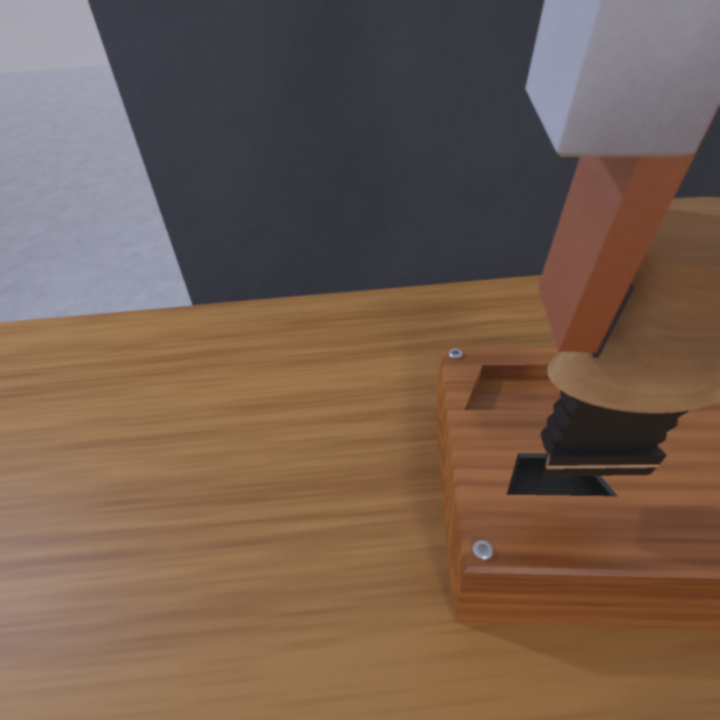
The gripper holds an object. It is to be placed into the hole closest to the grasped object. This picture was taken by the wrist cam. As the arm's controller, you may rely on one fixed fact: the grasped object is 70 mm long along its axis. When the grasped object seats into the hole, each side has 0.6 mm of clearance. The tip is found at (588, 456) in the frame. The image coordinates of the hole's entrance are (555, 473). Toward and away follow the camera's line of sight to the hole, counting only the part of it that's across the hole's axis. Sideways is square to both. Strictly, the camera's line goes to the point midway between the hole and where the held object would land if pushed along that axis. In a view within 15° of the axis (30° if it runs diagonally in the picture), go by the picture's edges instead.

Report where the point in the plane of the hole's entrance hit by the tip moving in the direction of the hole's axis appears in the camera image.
(569, 499)
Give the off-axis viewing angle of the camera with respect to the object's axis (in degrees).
38°
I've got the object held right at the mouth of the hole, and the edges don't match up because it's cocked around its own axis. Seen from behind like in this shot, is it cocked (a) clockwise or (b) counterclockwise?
b
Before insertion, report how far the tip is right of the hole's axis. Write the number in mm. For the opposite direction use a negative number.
6
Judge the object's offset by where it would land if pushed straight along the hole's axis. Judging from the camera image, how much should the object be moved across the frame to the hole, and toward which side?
6 mm toward the left
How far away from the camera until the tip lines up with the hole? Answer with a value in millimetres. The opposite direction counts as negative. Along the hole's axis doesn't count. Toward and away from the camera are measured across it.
7
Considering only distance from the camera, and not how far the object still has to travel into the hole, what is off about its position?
It is too close to the camera
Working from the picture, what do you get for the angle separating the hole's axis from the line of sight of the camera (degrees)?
38°
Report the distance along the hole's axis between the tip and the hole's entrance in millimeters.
21 mm
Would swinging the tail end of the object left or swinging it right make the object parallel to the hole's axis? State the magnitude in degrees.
Left, 5°
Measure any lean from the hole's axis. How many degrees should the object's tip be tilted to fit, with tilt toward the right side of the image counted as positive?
5°
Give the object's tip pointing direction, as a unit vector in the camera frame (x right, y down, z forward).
[0.02, 0.67, 0.75]
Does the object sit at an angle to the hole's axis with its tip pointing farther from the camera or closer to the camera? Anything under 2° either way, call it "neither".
Farther
